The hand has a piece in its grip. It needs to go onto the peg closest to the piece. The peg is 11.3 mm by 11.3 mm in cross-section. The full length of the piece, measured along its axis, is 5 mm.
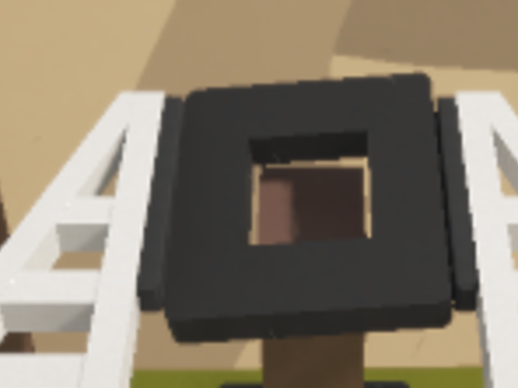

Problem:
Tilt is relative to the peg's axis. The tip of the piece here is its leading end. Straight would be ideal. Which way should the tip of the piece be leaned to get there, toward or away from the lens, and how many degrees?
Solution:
Toward the lens, 5°
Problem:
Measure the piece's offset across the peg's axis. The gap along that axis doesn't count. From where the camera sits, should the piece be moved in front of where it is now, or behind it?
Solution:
behind
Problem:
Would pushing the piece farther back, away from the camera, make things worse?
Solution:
No
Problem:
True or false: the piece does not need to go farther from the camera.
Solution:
False
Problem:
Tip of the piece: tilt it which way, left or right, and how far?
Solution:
6° to the left
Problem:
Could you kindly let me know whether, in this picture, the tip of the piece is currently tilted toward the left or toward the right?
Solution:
The tip is tilted toward the right.
